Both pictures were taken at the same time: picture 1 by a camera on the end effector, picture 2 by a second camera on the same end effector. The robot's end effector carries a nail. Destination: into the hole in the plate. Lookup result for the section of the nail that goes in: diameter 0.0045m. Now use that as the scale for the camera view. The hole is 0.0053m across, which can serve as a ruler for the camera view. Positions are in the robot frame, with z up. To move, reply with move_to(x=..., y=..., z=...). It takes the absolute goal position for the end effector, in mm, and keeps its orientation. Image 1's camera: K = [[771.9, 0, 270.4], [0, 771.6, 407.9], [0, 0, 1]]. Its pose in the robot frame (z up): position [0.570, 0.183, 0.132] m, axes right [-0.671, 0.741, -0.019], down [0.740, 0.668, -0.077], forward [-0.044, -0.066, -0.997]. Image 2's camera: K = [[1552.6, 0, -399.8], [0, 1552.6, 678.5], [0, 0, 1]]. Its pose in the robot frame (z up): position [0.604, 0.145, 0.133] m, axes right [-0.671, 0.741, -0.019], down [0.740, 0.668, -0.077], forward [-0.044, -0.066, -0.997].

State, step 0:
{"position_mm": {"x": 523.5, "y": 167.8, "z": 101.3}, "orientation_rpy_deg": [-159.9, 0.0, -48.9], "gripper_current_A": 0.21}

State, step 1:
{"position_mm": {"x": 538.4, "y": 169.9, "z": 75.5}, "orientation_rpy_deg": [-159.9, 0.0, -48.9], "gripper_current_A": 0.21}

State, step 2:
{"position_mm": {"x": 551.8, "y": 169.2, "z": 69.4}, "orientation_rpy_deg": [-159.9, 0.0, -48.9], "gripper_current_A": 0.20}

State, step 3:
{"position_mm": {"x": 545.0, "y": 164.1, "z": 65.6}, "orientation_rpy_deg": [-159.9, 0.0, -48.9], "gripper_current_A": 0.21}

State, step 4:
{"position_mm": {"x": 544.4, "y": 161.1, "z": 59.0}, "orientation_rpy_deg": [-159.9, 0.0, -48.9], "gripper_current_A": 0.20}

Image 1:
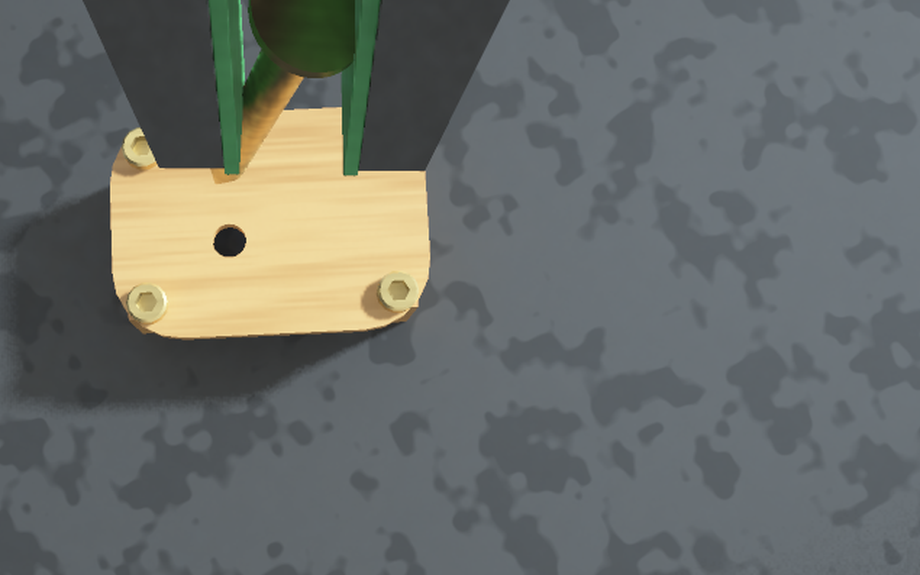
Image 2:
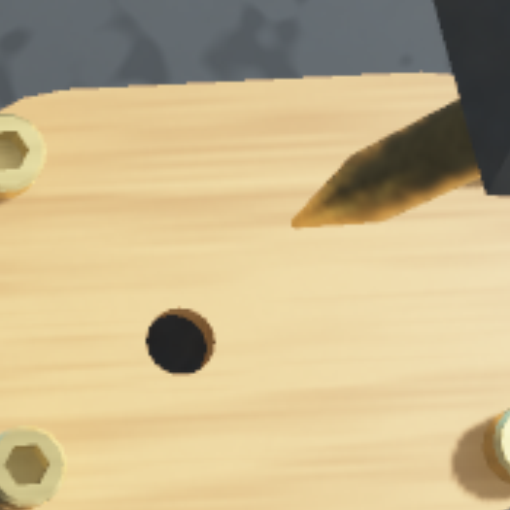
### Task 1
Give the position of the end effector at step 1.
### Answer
{"x": 538.4, "y": 169.9, "z": 75.5}

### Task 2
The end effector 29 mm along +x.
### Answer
move_to(x=573.4, y=161.1, z=59.0)

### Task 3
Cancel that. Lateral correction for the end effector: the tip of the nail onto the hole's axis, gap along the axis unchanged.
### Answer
move_to(x=545.4, y=162.1, z=59.0)
